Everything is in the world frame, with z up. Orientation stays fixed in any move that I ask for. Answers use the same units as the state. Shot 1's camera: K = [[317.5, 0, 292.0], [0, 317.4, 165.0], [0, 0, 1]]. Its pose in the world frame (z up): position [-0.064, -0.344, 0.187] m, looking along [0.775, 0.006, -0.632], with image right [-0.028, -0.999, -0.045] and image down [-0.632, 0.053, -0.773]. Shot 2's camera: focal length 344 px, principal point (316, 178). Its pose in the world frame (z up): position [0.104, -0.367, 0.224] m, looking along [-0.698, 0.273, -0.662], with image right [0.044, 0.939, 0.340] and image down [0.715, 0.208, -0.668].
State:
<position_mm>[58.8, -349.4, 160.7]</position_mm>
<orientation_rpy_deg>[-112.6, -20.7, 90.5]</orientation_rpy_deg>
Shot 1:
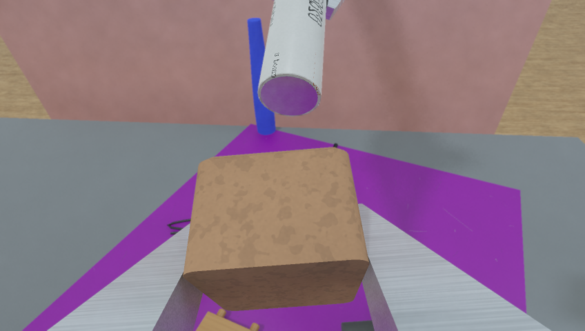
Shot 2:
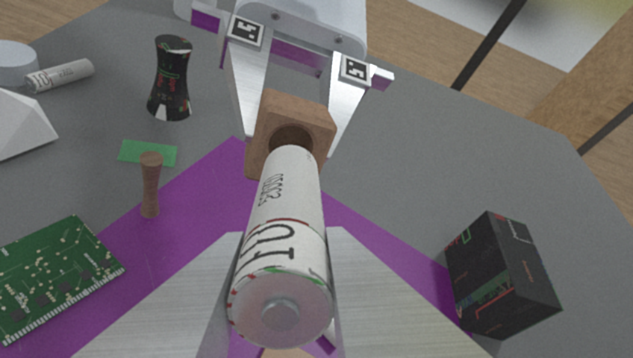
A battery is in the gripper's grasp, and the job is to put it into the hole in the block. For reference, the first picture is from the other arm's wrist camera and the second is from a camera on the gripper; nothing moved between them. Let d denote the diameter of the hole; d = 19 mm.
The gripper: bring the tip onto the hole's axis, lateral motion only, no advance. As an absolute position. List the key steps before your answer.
Now at [58.8, -349.4, 160.7]
Move by [0.9, 3.6, -3.4]
x: 58.8 + 0.9 = 59.7
y: -349.4 + 3.6 = -345.8
z: 160.7 - 3.4 = 157.3
=> [59.7, -345.8, 157.3]

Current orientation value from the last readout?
[-112.6, -20.7, 90.5]
